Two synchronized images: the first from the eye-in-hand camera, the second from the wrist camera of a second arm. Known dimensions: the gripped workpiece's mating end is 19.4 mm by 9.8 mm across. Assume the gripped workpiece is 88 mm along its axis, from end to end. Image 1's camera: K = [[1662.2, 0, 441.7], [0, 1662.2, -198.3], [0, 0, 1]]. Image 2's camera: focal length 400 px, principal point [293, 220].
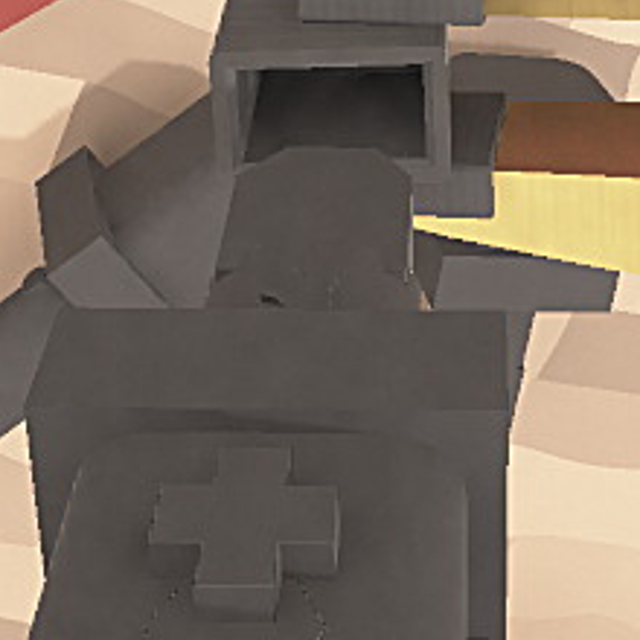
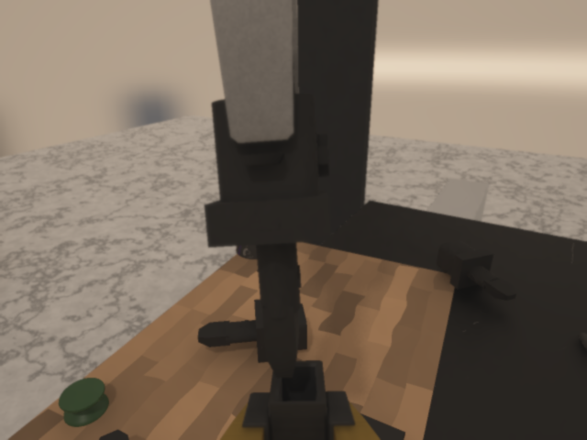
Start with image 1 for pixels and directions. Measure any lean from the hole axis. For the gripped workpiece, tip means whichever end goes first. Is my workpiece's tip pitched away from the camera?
No.
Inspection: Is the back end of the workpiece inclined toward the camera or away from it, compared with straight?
The back end is inclined 2.7° away from the camera.
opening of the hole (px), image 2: [297, 380]
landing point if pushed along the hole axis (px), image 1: [334, 149]
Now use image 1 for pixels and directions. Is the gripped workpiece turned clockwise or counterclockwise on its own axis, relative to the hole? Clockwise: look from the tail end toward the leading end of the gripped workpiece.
clockwise
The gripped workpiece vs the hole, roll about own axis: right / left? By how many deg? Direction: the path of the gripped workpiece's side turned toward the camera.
1.6 degrees right
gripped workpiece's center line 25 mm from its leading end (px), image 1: [312, 306]
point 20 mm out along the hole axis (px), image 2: [296, 325]
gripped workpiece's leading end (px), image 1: [332, 166]
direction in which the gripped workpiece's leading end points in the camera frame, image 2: [0.07, 0.99, 0.12]
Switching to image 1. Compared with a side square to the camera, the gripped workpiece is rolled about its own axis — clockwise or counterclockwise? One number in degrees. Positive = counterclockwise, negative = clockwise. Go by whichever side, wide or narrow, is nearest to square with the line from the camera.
8.5
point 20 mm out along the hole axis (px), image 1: [319, 213]
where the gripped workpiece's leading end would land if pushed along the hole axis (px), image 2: [285, 380]
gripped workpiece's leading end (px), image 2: [285, 370]
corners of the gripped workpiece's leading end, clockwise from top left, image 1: [287, 147], [375, 147], [376, 185], [289, 185]
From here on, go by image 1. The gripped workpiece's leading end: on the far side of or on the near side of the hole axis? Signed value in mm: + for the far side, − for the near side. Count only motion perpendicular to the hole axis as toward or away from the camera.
4.0
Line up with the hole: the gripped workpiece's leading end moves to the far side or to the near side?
near side
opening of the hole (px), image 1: [331, 118]
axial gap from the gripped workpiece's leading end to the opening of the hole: 3.9 mm
